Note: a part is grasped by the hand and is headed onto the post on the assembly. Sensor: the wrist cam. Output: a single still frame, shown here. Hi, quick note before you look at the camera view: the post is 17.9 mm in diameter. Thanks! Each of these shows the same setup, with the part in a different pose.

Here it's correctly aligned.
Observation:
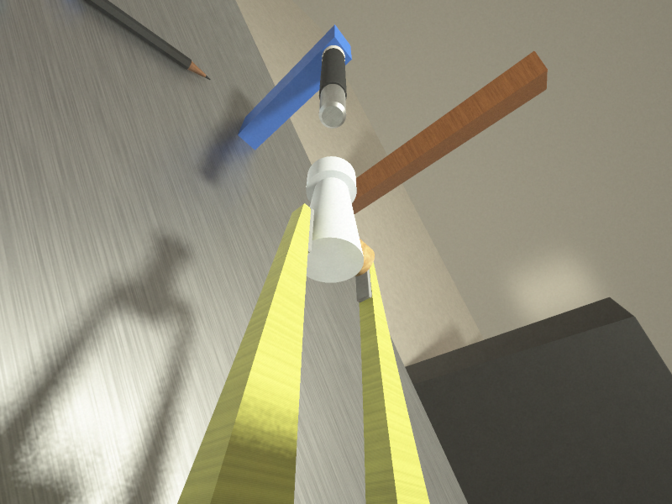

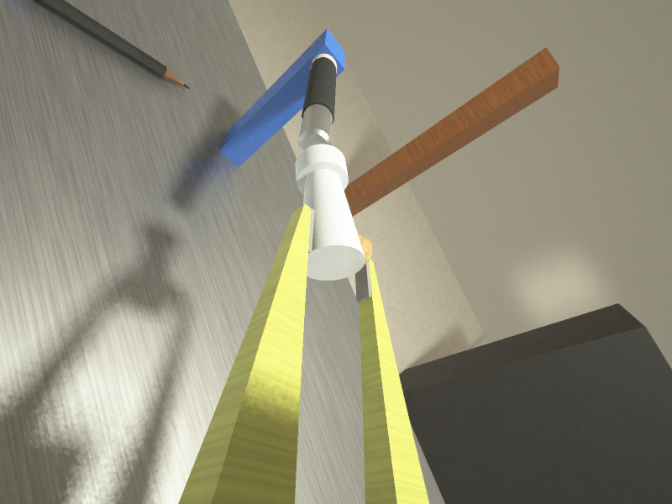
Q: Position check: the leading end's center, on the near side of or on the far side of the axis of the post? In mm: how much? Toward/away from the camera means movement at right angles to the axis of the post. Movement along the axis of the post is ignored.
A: Near side, 5 mm
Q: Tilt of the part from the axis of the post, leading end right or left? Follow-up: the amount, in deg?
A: Left, 8.4°
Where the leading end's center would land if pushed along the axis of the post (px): [322, 138]
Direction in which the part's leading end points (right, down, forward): [-0.11, -0.83, 0.55]

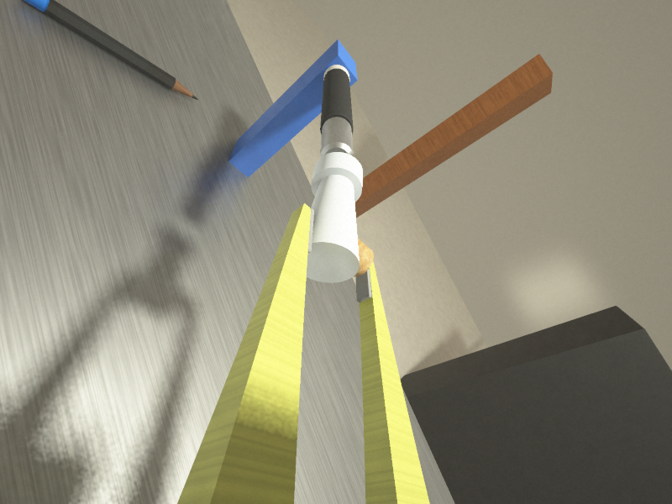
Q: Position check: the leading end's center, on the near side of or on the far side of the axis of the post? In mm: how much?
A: Near side, 2 mm
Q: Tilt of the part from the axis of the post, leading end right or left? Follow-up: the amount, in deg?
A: Right, 5.2°
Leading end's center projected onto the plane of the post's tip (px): [338, 155]
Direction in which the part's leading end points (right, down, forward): [0.09, -0.77, 0.63]

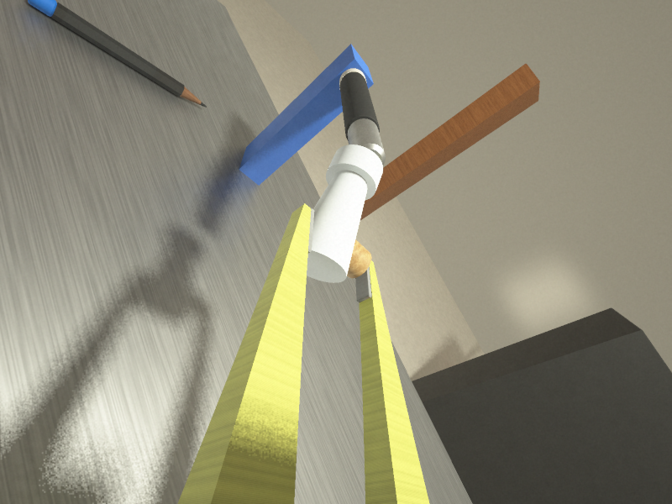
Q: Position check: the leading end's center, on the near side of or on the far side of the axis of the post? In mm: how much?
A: Near side, 7 mm
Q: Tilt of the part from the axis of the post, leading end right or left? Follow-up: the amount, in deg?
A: Right, 24.1°
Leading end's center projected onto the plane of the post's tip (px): [356, 152]
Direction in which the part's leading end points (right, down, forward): [0.33, -0.83, 0.45]

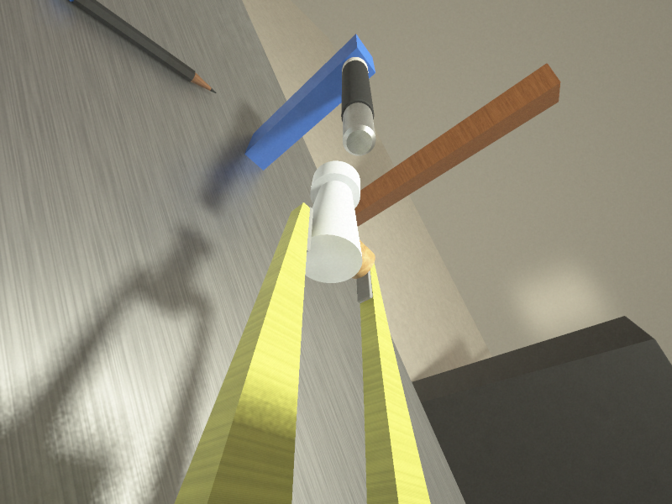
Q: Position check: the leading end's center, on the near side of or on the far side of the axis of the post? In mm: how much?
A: Far side, 9 mm
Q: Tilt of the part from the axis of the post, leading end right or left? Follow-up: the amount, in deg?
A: Right, 1.9°
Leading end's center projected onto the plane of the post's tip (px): [337, 158]
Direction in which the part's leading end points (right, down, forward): [0.05, -0.68, 0.73]

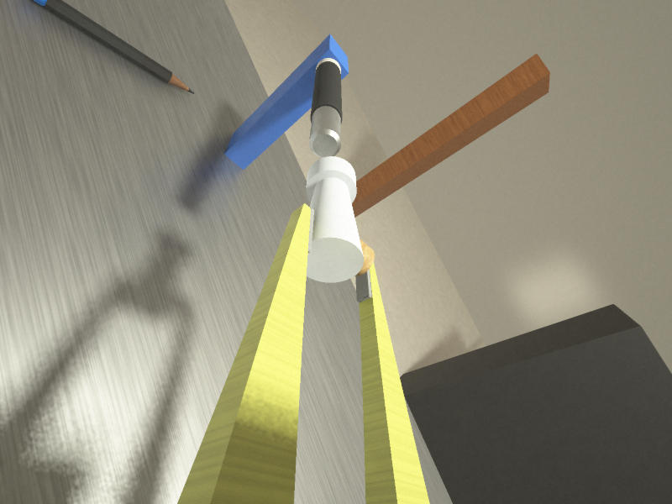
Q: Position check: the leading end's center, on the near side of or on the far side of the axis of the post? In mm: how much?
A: Far side, 2 mm
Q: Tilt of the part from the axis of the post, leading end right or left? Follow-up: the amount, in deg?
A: 0.0°
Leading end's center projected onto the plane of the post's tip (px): [331, 149]
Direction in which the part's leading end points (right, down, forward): [0.00, -0.72, 0.69]

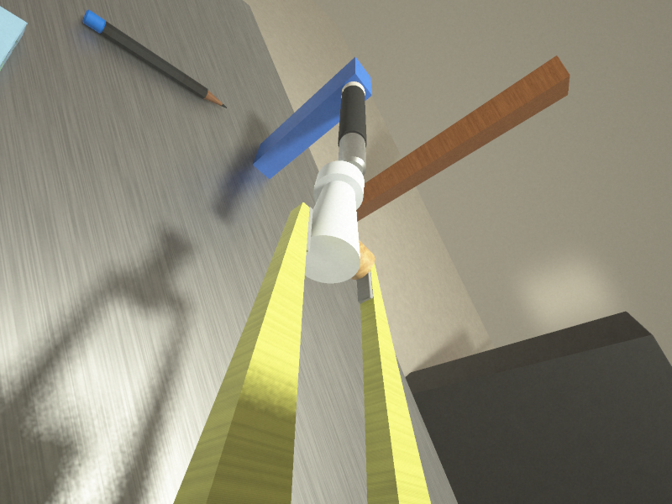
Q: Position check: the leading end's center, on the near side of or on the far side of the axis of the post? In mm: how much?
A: Near side, 18 mm
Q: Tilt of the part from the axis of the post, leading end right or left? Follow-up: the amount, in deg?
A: Right, 3.4°
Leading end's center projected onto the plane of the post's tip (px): [342, 144]
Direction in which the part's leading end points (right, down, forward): [0.10, -0.68, 0.72]

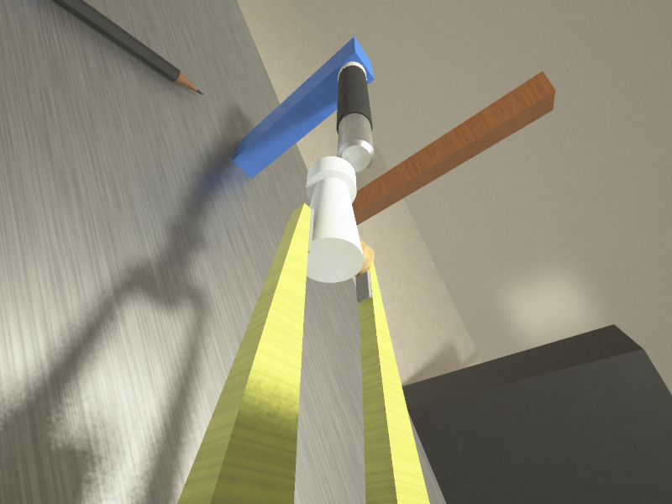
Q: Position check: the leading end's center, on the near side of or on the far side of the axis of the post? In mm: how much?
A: Far side, 10 mm
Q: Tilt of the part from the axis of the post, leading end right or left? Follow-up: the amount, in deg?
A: Left, 1.1°
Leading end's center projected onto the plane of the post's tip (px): [331, 177]
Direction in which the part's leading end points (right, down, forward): [0.00, -0.72, 0.69]
